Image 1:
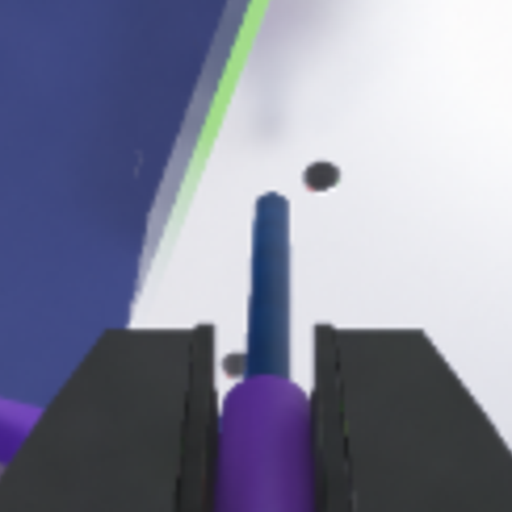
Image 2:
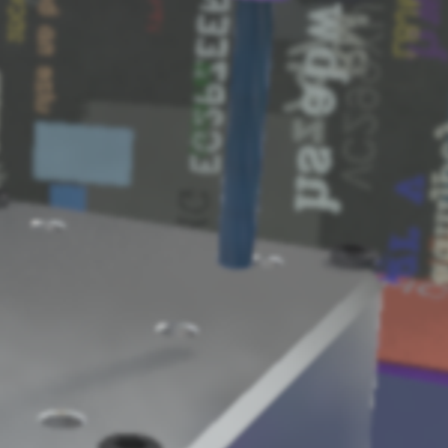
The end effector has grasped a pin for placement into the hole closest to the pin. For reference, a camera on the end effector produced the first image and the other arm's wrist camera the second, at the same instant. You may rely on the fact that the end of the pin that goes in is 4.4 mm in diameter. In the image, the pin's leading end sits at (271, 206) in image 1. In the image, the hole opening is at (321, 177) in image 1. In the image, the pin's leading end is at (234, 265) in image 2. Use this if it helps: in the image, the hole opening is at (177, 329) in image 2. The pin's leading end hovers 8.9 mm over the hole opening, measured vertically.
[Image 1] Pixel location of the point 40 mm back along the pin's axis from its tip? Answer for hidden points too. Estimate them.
(265, 470)
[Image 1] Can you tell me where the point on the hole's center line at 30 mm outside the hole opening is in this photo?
(337, 333)
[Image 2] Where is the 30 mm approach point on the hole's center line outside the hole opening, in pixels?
(190, 86)
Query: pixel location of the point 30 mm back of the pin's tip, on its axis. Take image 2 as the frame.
(255, 17)
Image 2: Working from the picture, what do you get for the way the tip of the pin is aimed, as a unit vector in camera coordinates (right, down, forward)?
[-0.07, 0.98, 0.18]
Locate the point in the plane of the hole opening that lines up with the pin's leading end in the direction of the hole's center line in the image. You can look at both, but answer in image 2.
(230, 337)
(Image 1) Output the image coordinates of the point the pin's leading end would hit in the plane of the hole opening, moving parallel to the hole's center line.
(271, 167)
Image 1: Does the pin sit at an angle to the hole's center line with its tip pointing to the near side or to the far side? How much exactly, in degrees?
Far side, 0.1 degrees
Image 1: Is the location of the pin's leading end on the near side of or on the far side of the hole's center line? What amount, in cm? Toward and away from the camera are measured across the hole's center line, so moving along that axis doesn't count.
Near side, 0.19 cm
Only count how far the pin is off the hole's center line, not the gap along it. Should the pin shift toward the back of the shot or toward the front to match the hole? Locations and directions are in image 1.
Toward the back
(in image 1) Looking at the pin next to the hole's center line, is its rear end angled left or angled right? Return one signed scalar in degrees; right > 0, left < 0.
-1.2
